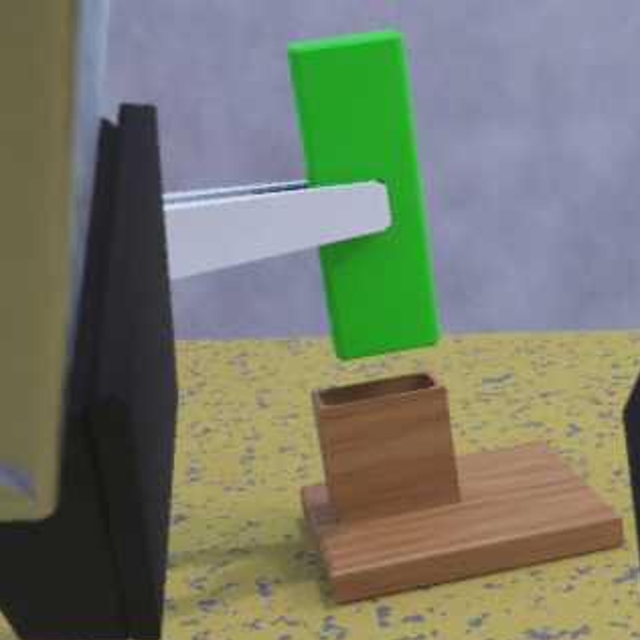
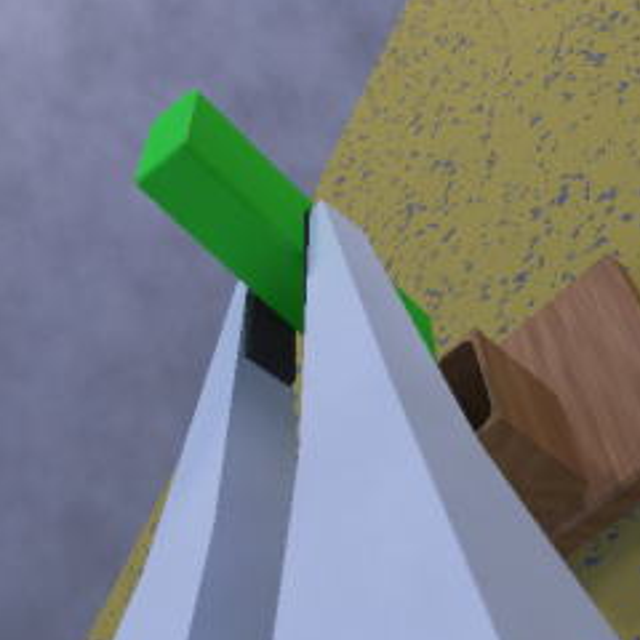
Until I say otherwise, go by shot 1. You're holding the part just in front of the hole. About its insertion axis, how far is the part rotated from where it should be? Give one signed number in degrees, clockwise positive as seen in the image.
+2.5°
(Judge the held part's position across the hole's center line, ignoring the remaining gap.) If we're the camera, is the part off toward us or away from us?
away from us
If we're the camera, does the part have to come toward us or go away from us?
toward us
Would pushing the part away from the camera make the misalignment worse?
Yes
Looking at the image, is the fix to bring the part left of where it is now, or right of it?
The fix is to bring it left.
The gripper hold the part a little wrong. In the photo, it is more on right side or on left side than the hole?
Right side
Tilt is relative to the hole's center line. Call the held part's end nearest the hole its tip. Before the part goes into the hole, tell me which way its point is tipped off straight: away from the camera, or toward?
Away
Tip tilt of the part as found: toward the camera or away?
As found, the tip is tilted 4.5° away from the camera.
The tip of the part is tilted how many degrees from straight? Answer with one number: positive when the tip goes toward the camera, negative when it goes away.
-4.5°
